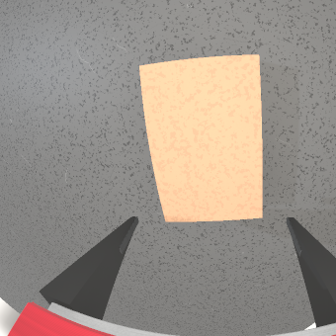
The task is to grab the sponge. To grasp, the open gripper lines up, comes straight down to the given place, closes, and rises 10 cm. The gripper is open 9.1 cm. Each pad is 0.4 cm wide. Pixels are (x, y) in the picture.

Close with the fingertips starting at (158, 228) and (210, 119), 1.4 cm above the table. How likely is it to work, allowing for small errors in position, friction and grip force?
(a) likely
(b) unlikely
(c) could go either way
b
